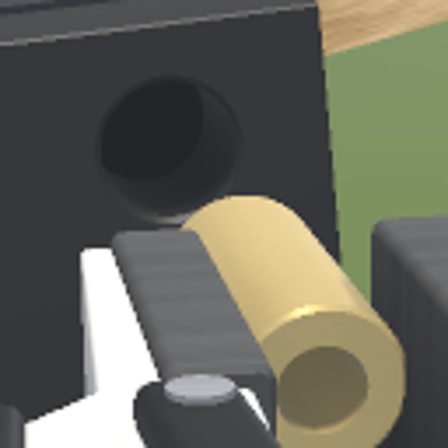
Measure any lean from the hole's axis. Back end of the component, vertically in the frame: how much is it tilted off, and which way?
7°, down

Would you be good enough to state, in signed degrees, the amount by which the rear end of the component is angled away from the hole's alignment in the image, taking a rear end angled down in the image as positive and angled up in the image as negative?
+7°

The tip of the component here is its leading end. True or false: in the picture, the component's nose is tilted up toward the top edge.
True

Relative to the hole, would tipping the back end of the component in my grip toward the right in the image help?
No

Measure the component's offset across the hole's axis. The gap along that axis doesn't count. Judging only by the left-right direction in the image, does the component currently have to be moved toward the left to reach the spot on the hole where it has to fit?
Yes

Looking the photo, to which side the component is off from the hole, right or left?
Right

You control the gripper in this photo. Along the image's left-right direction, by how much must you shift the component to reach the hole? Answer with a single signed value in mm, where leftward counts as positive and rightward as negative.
+0.7 mm

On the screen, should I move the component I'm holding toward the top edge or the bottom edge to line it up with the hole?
top

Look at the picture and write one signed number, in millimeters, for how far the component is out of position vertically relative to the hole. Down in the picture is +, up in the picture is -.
+4.5 mm
